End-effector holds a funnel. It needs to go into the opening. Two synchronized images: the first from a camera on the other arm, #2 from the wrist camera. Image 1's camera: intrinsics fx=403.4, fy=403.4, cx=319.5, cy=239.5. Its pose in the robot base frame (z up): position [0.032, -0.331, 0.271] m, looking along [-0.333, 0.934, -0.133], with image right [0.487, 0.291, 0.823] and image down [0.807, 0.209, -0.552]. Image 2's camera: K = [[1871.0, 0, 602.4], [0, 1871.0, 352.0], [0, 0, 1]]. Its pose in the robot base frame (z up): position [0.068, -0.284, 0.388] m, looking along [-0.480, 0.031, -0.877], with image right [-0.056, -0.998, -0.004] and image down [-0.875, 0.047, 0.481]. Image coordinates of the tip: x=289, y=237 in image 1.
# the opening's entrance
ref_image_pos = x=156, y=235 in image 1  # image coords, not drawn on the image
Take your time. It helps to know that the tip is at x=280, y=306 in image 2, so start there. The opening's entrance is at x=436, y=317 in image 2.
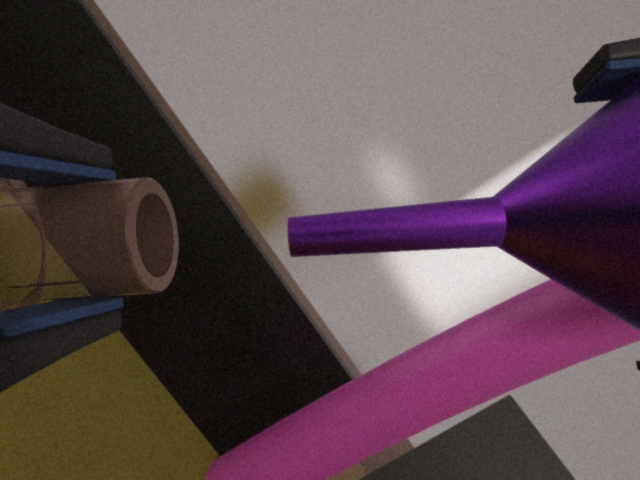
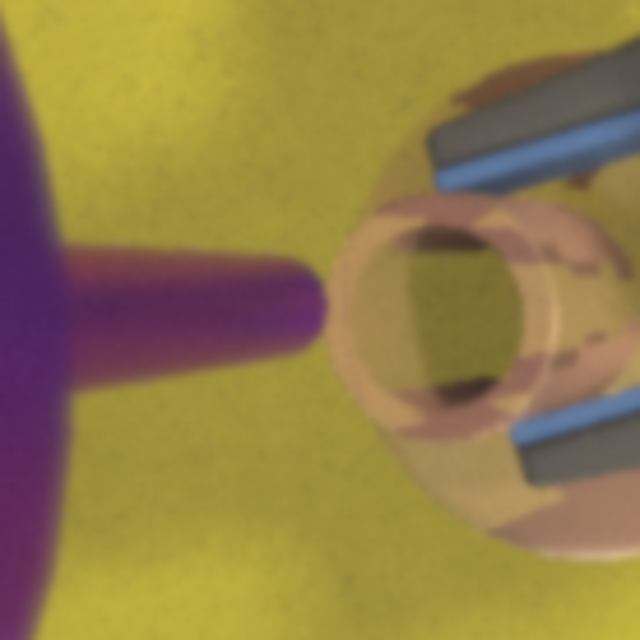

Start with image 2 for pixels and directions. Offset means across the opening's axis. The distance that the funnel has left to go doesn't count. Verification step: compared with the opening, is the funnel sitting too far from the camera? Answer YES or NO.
YES
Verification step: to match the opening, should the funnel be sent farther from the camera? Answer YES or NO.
NO
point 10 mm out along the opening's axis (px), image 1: x=204, y=231
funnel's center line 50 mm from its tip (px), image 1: x=530, y=218
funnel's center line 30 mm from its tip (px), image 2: x=77, y=317
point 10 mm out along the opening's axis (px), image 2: x=396, y=320
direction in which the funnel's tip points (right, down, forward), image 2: [0.28, -0.05, 0.96]
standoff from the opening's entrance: 27 mm
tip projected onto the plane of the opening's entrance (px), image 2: x=406, y=299
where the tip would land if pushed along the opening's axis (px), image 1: x=162, y=246
